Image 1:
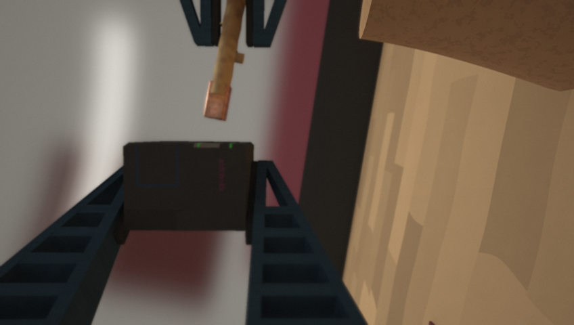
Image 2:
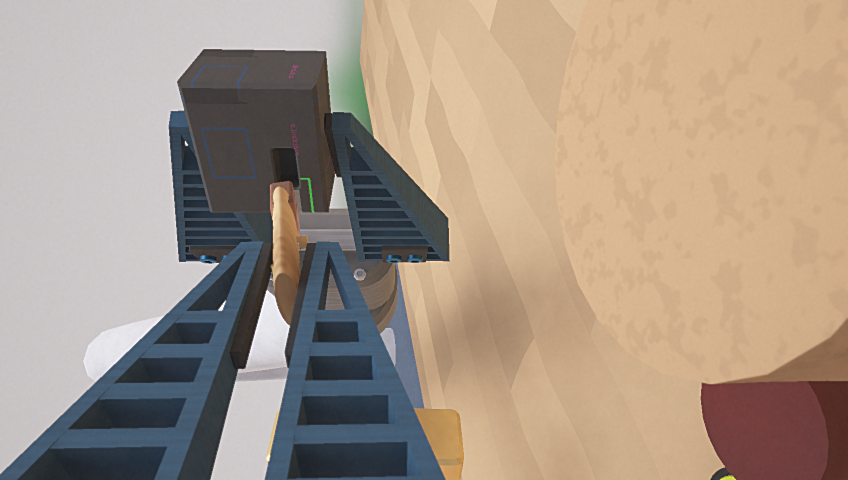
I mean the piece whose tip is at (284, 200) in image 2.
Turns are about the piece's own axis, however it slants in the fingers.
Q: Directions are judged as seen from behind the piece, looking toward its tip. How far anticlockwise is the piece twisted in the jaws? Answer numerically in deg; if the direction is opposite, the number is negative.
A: +3
